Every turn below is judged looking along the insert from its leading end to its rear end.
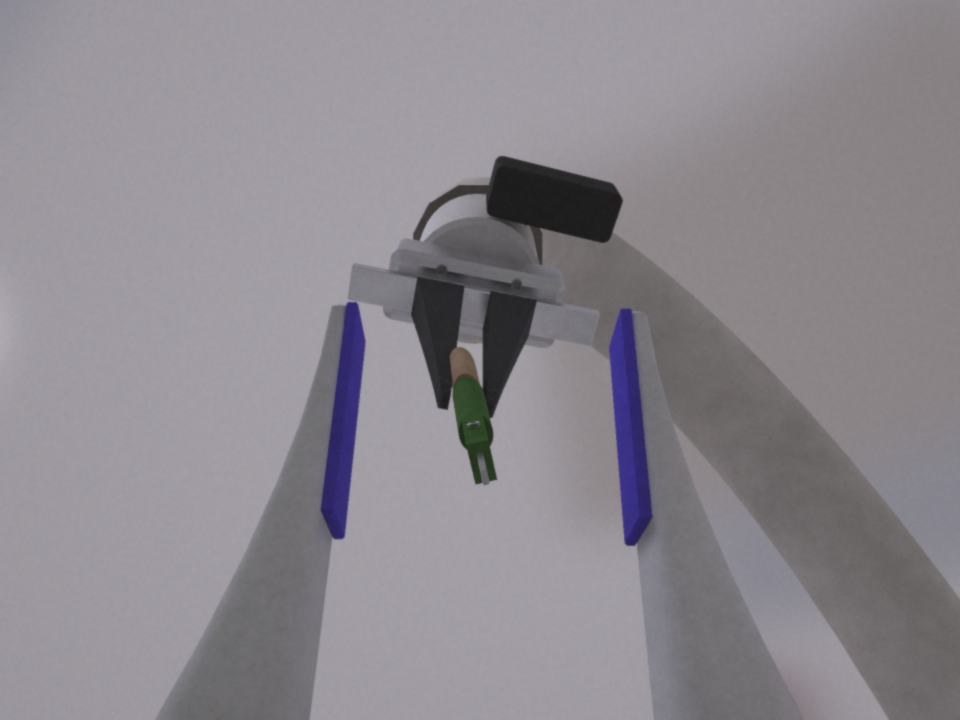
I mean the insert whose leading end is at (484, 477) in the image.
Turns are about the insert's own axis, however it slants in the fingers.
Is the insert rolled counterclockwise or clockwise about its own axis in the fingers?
Counterclockwise
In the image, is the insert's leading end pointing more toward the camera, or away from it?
Toward
